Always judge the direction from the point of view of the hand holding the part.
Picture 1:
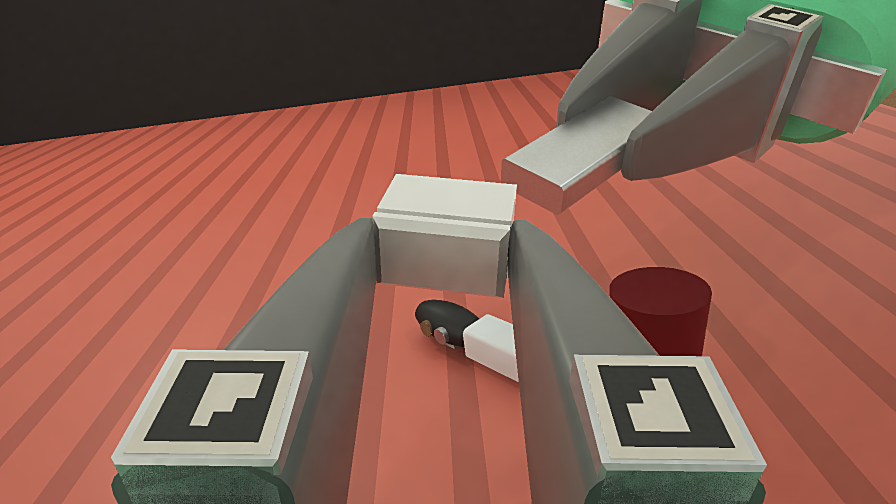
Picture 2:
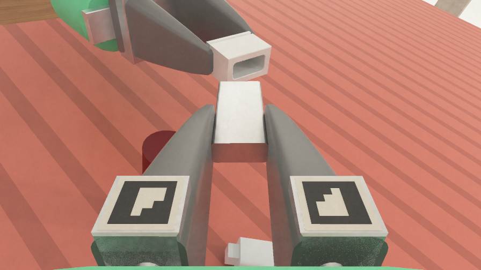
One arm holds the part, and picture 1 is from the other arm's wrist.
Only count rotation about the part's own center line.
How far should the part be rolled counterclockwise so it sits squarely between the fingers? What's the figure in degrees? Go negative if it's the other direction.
0
